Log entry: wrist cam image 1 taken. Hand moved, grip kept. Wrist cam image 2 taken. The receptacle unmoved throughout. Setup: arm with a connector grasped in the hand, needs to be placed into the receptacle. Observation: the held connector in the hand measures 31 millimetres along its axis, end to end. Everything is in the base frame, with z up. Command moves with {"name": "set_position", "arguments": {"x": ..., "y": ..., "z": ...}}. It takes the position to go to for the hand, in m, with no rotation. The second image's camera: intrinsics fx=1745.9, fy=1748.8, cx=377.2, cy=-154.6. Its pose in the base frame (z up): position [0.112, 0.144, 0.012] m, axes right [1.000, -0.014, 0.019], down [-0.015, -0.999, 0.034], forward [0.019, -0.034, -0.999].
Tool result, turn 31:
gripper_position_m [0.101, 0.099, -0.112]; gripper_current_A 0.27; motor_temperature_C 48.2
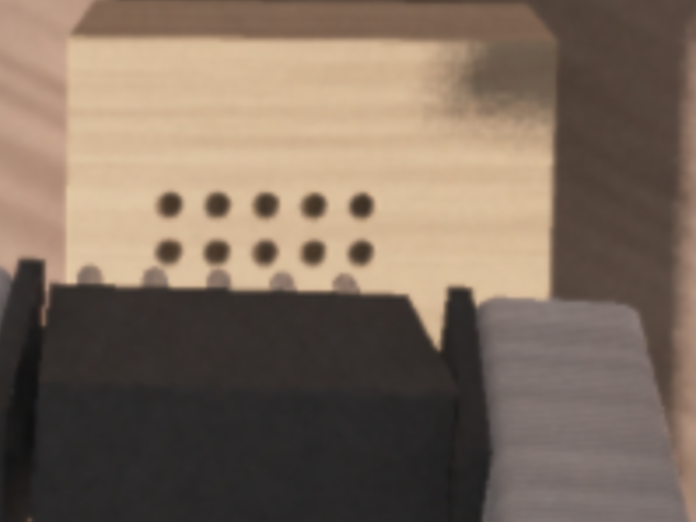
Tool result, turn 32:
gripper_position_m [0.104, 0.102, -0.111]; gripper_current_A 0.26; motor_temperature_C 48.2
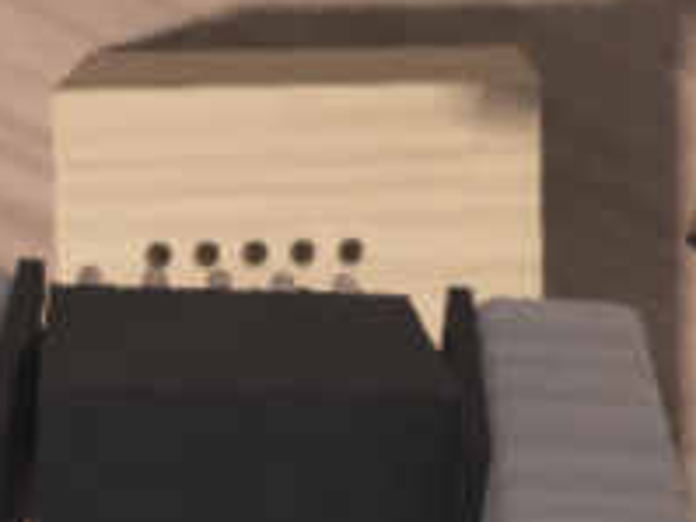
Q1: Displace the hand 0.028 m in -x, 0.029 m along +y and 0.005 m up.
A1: {"name": "set_position", "arguments": {"x": 0.076, "y": 0.131, "z": -0.106}}
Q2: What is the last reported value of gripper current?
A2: 0.26 A
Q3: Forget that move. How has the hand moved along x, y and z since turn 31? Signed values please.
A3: [0.003, 0.003, 0.001]
